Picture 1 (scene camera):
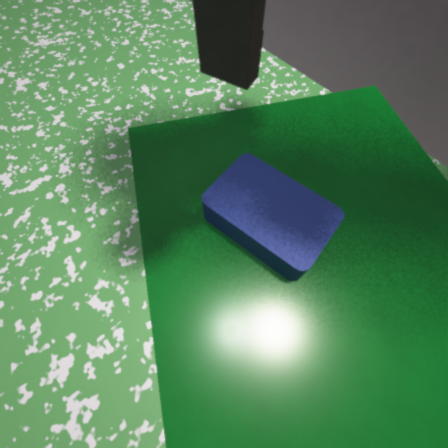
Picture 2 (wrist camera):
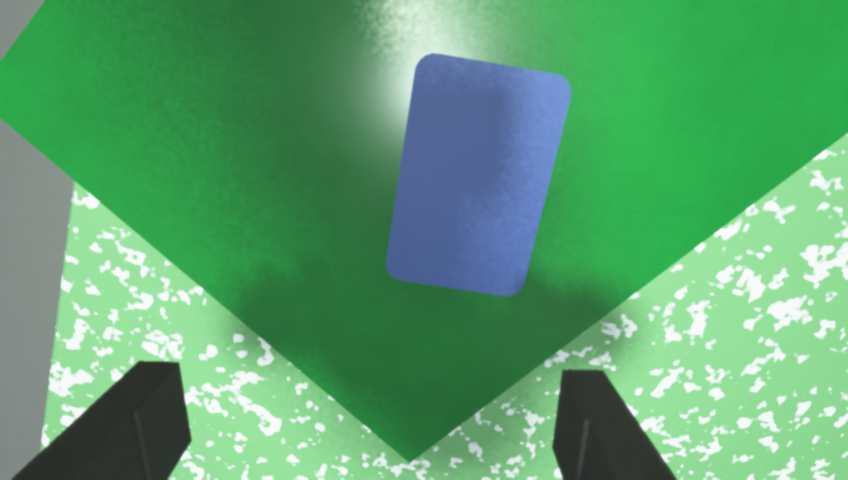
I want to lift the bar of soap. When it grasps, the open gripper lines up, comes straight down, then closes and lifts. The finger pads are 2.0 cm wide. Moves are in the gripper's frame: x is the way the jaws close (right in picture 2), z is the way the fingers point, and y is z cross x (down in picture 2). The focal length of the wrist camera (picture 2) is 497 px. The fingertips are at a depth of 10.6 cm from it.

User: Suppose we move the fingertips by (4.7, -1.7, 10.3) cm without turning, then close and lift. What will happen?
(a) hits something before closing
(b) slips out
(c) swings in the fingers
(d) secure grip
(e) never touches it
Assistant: a

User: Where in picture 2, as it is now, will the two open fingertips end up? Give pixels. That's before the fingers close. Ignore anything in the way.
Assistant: (417, 202) and (615, 206)
